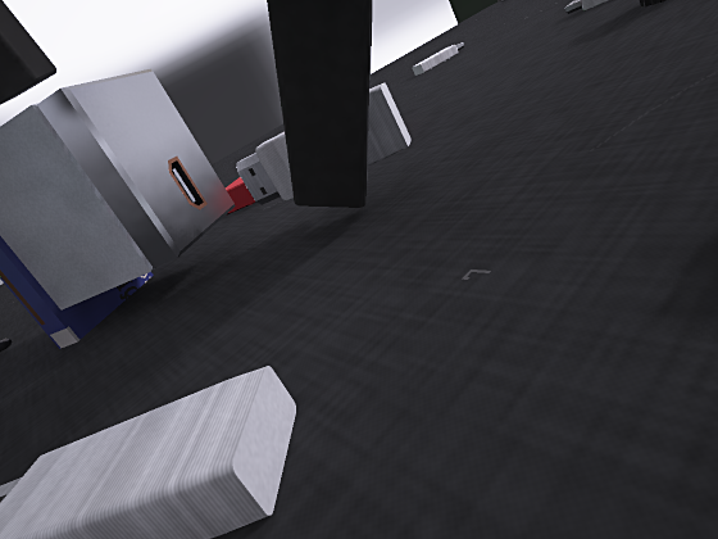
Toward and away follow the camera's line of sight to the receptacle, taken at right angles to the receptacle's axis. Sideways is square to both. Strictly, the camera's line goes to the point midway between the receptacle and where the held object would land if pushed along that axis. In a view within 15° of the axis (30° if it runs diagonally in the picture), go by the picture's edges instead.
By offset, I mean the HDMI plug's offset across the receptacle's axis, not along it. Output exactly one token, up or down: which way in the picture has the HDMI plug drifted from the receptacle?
down

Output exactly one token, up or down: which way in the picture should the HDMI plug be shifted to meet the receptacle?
up
